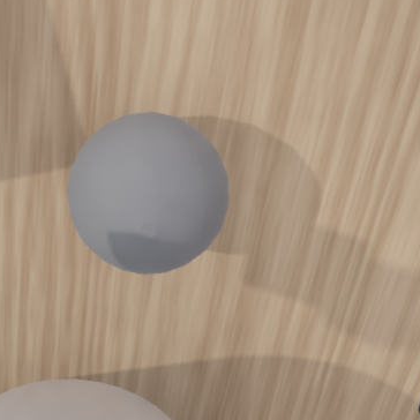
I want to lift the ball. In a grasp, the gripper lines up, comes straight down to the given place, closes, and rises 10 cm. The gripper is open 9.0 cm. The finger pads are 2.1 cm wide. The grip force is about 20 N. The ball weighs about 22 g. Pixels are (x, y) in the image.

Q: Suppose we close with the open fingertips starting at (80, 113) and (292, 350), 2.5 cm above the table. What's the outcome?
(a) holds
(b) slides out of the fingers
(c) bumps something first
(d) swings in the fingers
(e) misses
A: a
